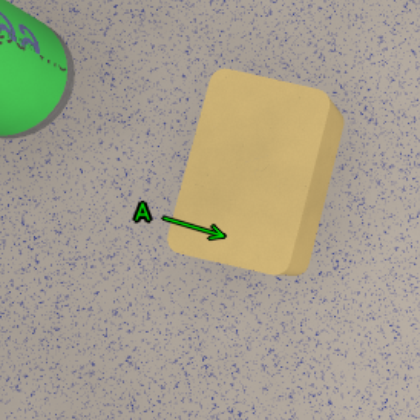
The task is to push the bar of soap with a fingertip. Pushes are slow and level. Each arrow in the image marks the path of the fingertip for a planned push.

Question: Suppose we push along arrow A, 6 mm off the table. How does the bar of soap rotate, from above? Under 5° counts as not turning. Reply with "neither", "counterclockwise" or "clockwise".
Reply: counterclockwise

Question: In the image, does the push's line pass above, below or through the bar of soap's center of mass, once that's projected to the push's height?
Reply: Below it
